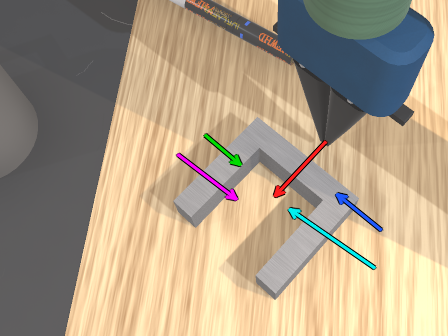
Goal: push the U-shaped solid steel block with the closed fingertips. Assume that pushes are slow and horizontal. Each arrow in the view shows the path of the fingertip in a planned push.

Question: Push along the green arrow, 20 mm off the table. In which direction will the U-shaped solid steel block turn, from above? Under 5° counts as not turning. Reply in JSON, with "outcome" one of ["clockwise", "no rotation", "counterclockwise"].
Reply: {"outcome": "no rotation"}
